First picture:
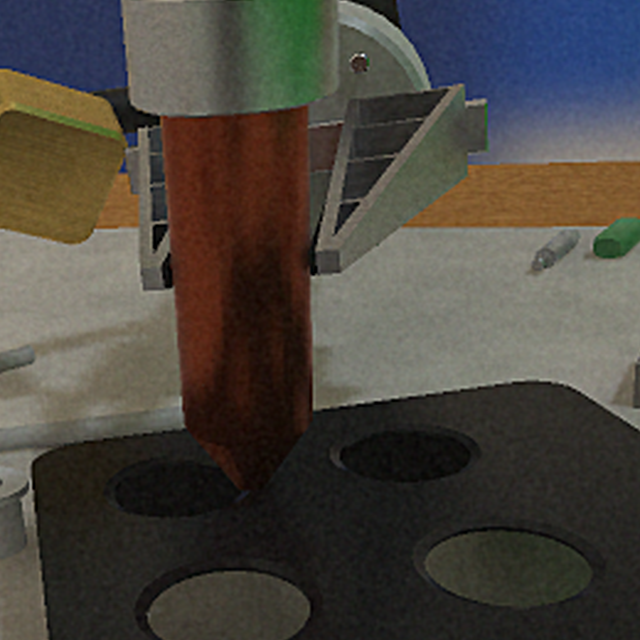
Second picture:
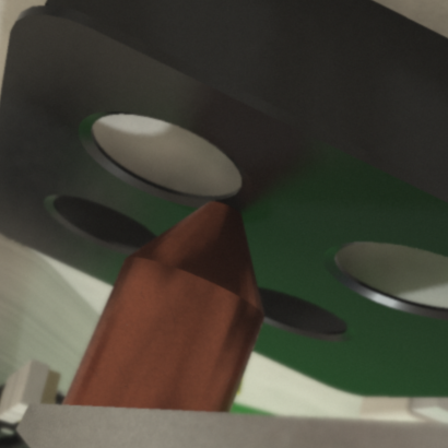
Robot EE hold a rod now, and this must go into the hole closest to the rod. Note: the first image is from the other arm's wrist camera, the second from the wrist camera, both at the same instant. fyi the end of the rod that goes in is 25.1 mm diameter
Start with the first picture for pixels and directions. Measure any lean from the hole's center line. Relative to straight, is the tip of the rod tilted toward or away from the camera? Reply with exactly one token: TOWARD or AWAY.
AWAY
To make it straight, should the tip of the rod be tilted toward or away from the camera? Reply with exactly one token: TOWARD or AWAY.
TOWARD
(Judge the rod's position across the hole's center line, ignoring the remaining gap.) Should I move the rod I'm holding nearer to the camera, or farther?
I should move it farther.
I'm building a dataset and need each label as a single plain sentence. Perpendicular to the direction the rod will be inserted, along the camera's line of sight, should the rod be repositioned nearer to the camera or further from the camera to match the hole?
It should be repositioned further from the camera.
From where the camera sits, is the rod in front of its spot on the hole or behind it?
in front
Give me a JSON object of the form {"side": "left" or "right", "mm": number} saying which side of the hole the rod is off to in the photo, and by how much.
{"side": "right", "mm": 14.6}
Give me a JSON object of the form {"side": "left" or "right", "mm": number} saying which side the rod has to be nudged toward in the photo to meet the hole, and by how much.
{"side": "left", "mm": 14.6}
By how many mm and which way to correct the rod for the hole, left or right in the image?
14.6 mm left
